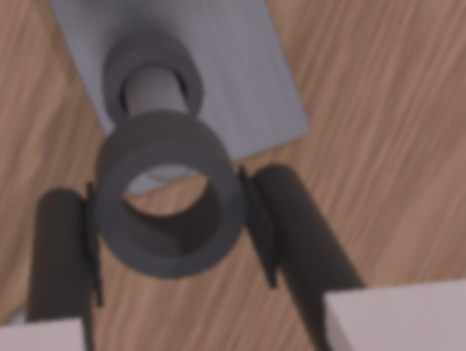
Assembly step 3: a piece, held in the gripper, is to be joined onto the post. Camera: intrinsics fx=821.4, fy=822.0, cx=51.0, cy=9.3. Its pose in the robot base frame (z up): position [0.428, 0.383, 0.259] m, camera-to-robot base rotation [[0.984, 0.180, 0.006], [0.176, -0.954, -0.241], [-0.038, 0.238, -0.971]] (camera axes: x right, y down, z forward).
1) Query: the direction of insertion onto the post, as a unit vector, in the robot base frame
[0.00, 0.00, -1.00]

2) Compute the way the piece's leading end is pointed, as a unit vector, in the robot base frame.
[0.00, -0.01, -1.00]

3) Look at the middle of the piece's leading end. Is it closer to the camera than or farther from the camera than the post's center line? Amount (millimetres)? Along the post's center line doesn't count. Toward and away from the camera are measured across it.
Closer, 5 mm

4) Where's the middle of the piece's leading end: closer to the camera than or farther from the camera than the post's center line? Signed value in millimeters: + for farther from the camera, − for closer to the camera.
-5

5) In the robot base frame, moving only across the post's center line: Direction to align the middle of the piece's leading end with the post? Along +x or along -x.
+x

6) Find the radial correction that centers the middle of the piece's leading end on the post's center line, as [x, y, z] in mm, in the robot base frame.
[4.1, -3.4, 0.0]
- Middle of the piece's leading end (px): (161, 173)
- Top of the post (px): (168, 155)
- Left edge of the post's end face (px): (143, 161)
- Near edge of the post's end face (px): (163, 133)
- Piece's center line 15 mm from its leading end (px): (168, 203)
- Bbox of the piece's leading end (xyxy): [94, 109, 230, 234]
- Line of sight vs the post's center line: 24°
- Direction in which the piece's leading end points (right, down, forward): [0.03, -0.23, 0.97]
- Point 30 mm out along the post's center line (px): (182, 213)
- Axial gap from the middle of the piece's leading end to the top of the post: 19 mm
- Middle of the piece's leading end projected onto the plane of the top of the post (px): (154, 140)
